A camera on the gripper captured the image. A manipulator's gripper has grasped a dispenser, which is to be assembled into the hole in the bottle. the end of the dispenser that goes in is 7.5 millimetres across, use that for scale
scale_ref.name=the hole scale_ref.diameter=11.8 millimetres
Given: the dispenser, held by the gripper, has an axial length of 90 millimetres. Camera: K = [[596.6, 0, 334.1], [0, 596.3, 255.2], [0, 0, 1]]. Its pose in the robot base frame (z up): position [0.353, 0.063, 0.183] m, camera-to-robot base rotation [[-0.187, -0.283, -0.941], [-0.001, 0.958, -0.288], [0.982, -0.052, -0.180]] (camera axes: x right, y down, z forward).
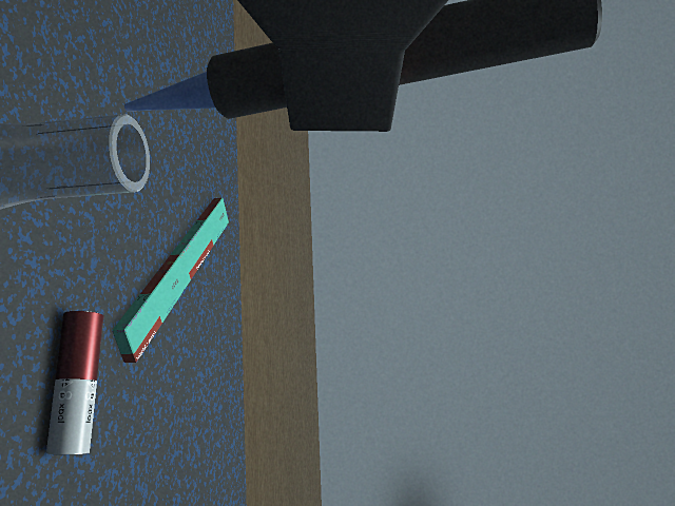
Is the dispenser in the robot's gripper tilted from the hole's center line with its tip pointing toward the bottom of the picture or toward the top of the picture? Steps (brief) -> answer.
Tip at (126, 107)
50 mm back along its center line: (370, 56)
If it were straight, that would be at (372, 81)
The difference has a component of 25.4 px toward the top of the picture
At about 5.58 px/mm, that's 25.4 / 5.58 = 4.6 mm
Its back end leans asin(4.6 / 50) = 5° that way, so its tip points toward the bottom of the picture
=> down
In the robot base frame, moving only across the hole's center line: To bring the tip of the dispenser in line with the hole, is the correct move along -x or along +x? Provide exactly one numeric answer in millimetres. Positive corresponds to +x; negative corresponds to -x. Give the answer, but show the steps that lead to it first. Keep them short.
Move toward the bottom of the picture ≈ 9.1 mm, along [-0.51, 0.86, 0.00]
Move to the far side ≈ -0.5 mm, along [-0.86, -0.51, 0.00]
x: 9.1 × -0.51 + -0.5 × -0.86 = -4.2 mm
=> -4.2
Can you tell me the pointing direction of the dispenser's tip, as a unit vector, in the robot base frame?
[-0.02, 0.10, -1.00]
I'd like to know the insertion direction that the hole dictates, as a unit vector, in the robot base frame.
[0.00, 0.00, -1.00]
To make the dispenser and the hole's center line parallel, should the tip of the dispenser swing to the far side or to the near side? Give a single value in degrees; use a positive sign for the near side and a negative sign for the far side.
-2
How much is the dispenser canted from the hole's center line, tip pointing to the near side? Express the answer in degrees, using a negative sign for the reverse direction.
2
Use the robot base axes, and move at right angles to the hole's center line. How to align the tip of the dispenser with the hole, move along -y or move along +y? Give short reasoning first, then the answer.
Move toward the bottom of the picture ≈ 9.1 mm, along [-0.51, 0.86, 0.00]
Move to the far side ≈ -0.5 mm, along [-0.86, -0.51, 0.00]
y: 9.1 × 0.86 + -0.5 × -0.51 = 8.1 mm
=> +y
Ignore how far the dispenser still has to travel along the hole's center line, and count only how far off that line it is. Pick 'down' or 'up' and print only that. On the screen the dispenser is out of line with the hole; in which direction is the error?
up
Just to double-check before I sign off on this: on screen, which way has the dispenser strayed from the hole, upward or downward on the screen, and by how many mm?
Upward, 9.1 mm
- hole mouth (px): (132, 153)
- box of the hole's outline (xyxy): [116, 124, 146, 181]
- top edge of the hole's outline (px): (127, 124)
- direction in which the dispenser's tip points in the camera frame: [-0.97, 0.15, 0.17]
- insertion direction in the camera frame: [-0.98, 0.05, 0.18]
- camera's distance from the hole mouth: 13.0 cm
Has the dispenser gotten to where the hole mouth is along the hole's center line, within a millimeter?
yes
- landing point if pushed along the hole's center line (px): (125, 107)
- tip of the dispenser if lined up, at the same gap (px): (133, 153)
